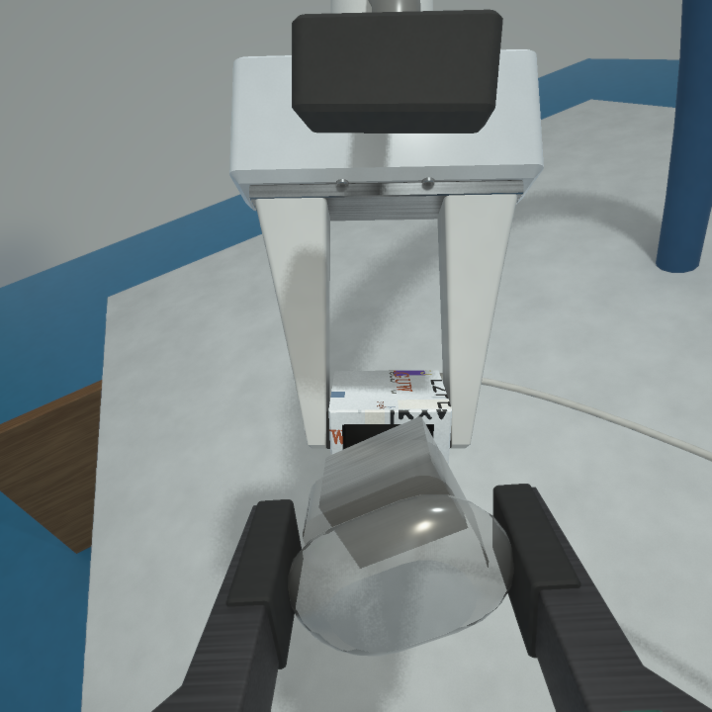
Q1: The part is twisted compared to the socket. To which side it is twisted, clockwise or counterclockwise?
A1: Counterclockwise
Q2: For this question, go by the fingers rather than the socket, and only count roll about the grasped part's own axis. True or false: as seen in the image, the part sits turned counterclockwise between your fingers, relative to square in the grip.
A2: True
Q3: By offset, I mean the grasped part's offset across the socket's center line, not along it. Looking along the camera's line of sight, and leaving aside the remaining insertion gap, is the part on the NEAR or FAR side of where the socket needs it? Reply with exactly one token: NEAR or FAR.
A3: NEAR
